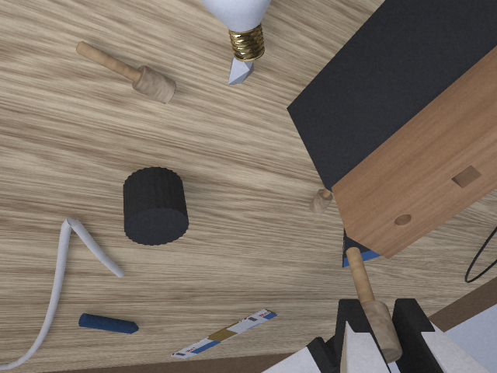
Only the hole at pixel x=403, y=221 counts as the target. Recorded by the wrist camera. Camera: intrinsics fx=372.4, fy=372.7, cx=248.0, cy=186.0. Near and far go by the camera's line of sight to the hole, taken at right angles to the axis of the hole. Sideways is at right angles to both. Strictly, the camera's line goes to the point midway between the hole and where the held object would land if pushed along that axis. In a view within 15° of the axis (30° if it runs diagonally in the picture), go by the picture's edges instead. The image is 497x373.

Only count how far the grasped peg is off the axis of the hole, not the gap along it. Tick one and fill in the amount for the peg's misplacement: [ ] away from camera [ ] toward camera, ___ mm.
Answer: Away from camera, 3 mm

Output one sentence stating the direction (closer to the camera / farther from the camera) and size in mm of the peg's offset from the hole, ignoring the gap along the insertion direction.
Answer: The peg is 3 mm farther from the camera.

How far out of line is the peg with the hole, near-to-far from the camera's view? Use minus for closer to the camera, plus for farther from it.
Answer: +3 mm

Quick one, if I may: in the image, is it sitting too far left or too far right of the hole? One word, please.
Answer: left
